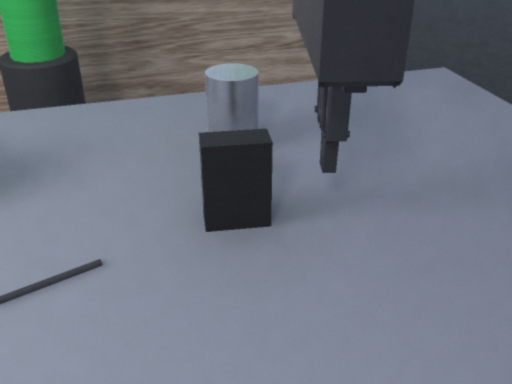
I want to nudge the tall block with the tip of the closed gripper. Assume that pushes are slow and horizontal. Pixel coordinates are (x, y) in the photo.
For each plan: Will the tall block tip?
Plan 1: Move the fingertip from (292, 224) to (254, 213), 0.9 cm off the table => No.
